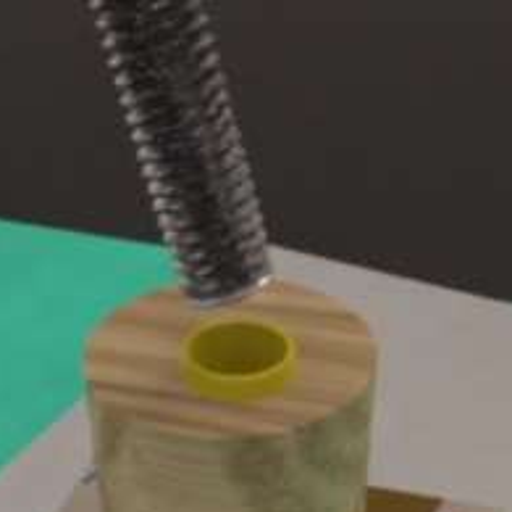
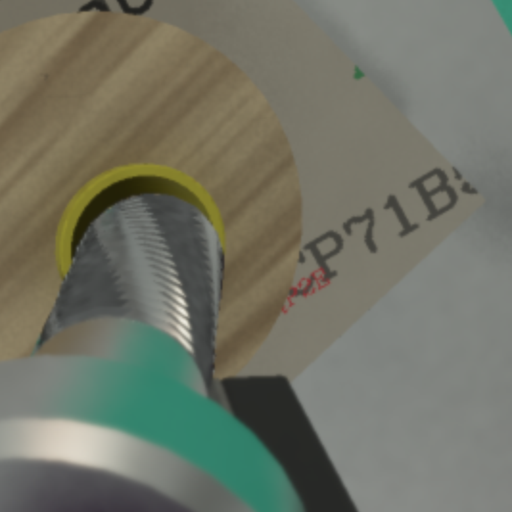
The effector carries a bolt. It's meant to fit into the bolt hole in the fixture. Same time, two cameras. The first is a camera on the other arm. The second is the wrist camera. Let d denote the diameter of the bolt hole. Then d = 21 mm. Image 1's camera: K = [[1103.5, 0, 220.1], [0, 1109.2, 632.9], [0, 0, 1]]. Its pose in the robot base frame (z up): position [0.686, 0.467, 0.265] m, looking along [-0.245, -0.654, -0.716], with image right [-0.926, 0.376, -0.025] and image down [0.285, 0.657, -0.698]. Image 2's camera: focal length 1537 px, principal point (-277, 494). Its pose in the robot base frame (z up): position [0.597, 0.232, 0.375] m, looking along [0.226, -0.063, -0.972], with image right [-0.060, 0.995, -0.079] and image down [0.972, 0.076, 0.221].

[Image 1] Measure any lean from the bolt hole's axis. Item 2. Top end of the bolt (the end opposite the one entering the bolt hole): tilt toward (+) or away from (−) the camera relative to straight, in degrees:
-8°
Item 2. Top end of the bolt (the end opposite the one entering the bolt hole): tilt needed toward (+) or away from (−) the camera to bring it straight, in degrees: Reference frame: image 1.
8°
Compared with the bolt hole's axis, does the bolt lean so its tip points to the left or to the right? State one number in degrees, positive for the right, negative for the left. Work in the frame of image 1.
15
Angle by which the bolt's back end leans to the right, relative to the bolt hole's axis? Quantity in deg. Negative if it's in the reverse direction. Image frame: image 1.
-15
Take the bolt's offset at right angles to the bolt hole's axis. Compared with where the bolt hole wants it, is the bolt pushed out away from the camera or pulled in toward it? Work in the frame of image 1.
Pushed out
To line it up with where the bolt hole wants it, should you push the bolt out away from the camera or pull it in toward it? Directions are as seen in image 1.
Pull in
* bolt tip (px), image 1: (229, 287)
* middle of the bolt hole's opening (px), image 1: (238, 348)
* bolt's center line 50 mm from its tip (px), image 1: (151, 17)
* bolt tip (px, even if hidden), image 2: (150, 261)
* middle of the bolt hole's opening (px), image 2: (142, 247)
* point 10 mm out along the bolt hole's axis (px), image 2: (155, 252)
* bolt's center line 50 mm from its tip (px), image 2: (121, 369)
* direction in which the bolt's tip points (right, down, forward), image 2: [0.31, -0.37, 0.88]
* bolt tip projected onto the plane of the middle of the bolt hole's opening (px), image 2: (132, 254)
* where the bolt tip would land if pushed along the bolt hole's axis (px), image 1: (230, 346)
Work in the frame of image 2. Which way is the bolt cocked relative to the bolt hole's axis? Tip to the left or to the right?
right
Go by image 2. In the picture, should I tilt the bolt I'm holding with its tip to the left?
Yes
